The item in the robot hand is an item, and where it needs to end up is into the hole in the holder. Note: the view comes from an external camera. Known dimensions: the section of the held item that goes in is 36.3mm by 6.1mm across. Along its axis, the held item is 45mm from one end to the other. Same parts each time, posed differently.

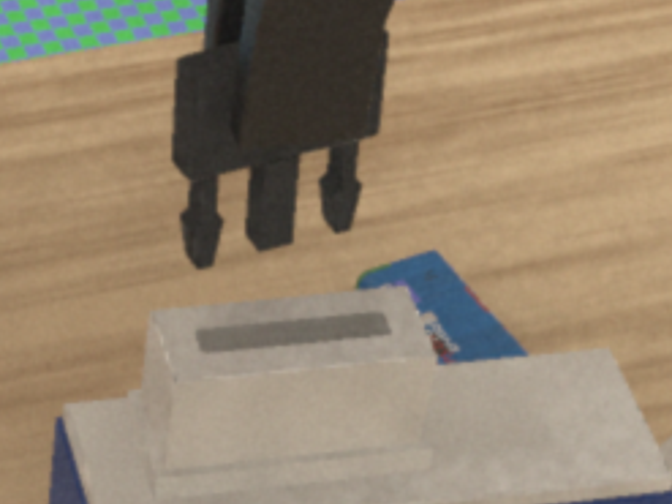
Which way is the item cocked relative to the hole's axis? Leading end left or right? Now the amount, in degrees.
3° right

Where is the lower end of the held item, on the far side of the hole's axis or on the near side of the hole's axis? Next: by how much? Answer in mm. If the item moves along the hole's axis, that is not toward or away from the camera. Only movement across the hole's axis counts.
18.0 mm to the far side
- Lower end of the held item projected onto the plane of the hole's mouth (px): (265, 263)

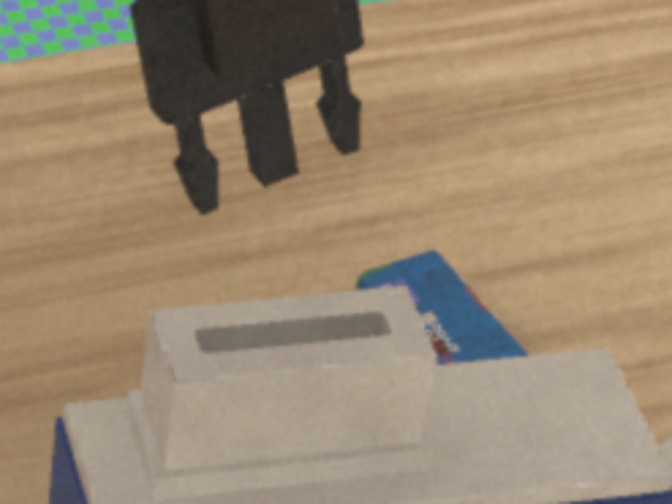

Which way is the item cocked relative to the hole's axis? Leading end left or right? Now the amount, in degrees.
14° right

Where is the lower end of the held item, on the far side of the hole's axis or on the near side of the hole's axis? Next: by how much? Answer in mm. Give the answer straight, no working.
12.2 mm to the far side
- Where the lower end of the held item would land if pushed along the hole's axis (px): (259, 283)

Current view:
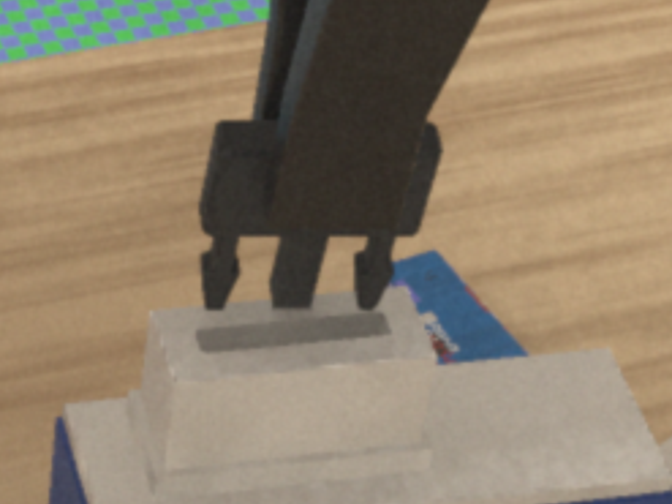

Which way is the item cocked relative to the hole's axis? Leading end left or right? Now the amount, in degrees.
4° left

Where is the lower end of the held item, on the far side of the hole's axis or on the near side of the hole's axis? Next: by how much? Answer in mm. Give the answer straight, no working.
7.0 mm to the far side
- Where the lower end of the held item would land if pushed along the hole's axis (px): (287, 306)

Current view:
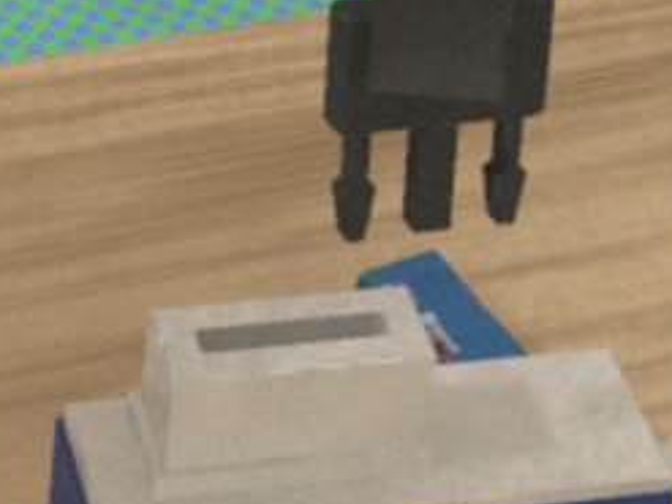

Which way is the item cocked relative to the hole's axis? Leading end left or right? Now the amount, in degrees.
5° right

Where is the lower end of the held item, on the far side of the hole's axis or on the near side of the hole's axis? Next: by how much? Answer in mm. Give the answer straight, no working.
8.6 mm to the far side
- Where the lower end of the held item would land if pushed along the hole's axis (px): (408, 320)

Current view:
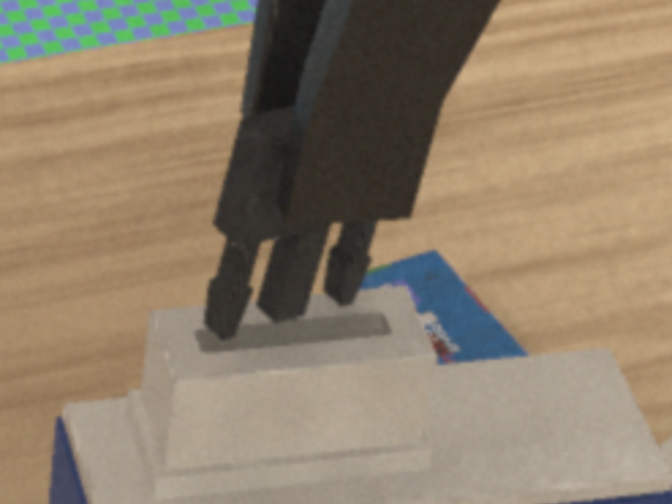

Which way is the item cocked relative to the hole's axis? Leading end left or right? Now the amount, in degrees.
6° left

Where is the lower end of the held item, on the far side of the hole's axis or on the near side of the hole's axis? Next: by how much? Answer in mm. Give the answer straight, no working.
1.2 mm to the far side
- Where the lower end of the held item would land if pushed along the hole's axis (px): (277, 325)

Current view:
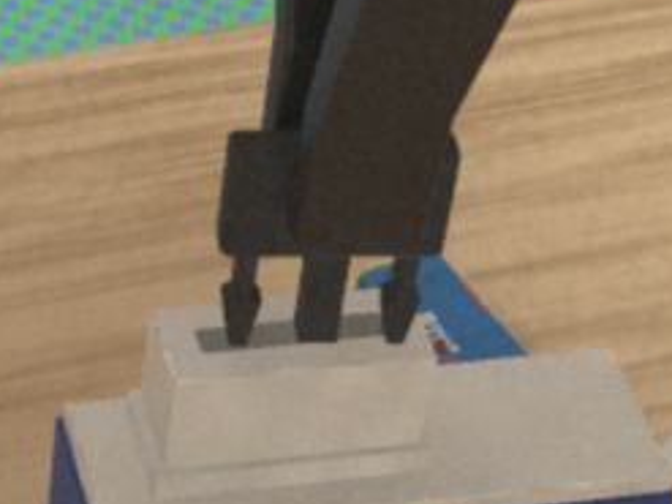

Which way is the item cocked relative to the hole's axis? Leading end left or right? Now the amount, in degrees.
0°

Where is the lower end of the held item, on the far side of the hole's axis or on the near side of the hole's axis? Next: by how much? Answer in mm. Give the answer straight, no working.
7.3 mm to the near side
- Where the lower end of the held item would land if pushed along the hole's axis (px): (309, 361)

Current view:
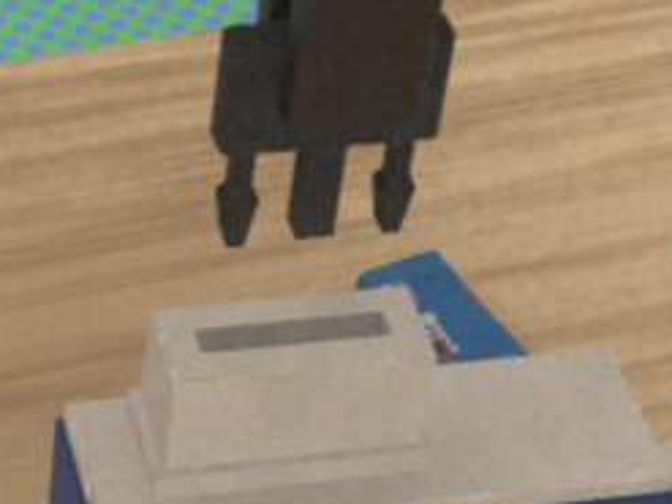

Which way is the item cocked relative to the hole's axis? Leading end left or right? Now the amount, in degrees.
0°

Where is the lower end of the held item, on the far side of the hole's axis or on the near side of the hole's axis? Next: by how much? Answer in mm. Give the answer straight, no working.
0.0 mm
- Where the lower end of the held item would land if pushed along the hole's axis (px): (293, 332)

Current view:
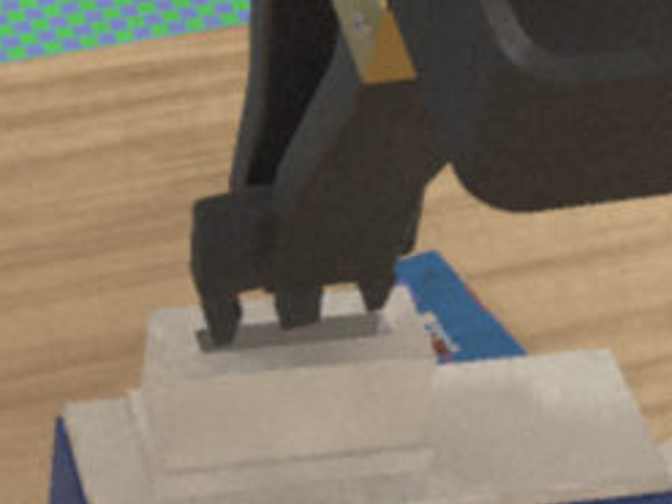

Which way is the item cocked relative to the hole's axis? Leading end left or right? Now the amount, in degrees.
1° right

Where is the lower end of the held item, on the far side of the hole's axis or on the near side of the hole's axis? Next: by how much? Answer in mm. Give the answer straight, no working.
0.1 mm to the far side
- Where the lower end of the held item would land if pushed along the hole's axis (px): (293, 331)
